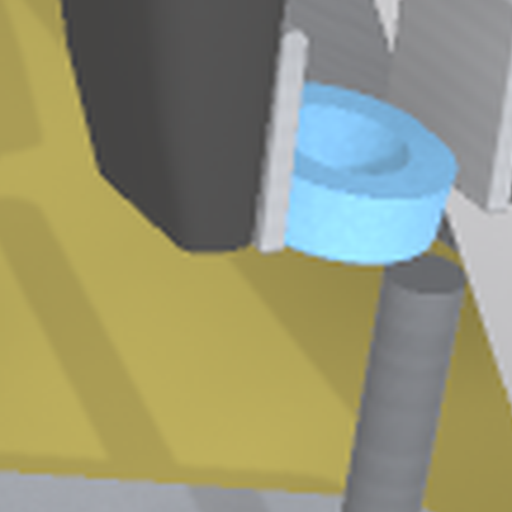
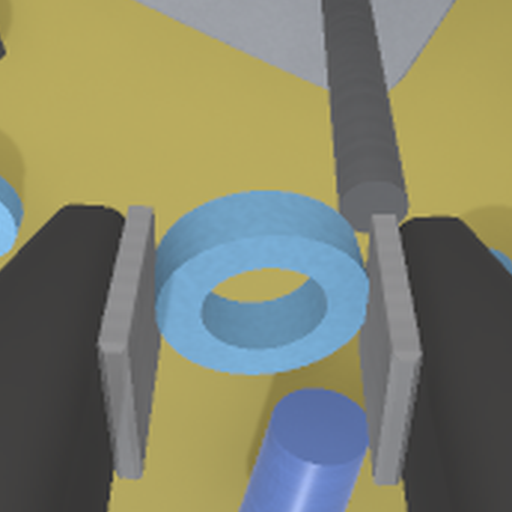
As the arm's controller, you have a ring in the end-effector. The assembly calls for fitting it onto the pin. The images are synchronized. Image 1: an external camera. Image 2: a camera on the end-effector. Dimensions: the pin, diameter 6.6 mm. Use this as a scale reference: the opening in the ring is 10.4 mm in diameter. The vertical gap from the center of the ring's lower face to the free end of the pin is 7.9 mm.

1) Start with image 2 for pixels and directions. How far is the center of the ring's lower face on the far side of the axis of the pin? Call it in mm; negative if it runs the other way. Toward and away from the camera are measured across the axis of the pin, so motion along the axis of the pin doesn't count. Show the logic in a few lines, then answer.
Image 2: leading end at (257, 263), pin at (373, 208)
Image 1: leading end at (323, 204), pin at (425, 273)
Let g be the gap along the axis, d the offset away from image 2's camera, and s the offset to the right in image 2
s ≈ -10.7 mm
In image 2 it looks 3.6 mm out along the axis: 0.65 g + 0.76 d + 0.07 s = 3.6
In image 1 it looks 3.8 mm out along the axis: 0.88 g - 0.36 d + 0.32 s = 3.8
Solving: g = 7.8 mm, d = -1.0 mm
Final answer: -1.0

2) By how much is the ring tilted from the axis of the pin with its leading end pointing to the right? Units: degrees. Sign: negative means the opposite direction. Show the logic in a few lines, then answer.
Leading end at (257, 263)
10 mm back along its center line: (271, 351)
If it were straight, that would be at (254, 347)
The difference has a component of 16.0 px to the right
At about 12.84 px/mm, that's 16.0 / 12.84 = 1.2 mm
Its rear end leans asin(1.2 / 10) = 7° that way, so its leading end points to the left
Final answer: -7

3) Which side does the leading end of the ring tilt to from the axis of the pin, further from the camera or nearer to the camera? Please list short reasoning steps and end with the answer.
If it were straight, the ring would be seen about 43° from end-on
It's seen about 46° from end-on
Its rear end leans 46 - 43 = 3° further from the camera, so its leading end points nearer to the camera
Final answer: Nearer

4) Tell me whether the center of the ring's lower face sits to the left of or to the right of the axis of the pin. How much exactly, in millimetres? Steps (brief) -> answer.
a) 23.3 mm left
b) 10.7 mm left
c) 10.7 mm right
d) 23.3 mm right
Leading end at (257, 263), pin at (373, 208)
Gap along the axis ≈ 7.9 mm
Pushed straight on, it lands at (258, 206)
Its miss has a component of 115.1 px to the left
Scale that way ≈ 10.73 px/mm
Offset = 115.1 / 10.73 = 10.7 mm
Final answer: b
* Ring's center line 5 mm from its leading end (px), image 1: (341, 146)
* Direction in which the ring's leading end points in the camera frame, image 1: [-0.23, 0.75, 0.62]
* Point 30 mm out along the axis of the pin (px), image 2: (410, 470)
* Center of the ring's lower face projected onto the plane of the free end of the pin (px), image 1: (308, 295)
